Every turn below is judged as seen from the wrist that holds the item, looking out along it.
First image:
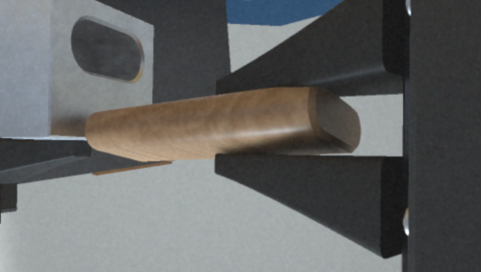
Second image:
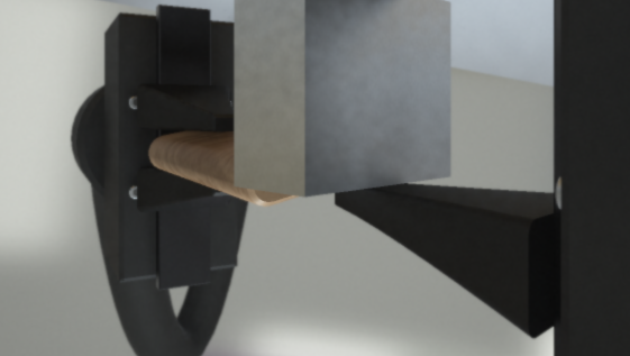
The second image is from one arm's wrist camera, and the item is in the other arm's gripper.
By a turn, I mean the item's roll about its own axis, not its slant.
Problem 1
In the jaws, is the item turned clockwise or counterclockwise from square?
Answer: clockwise

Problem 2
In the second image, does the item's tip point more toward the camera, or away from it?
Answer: toward

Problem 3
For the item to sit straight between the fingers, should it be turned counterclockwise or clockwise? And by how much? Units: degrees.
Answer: counterclockwise, 10.7°
